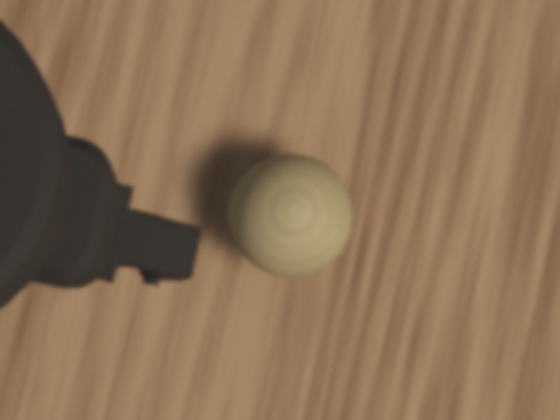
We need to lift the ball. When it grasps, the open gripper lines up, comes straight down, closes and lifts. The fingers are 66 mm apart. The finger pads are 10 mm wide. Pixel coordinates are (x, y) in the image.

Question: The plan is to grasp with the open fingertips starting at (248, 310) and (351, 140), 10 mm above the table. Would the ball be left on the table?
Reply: No
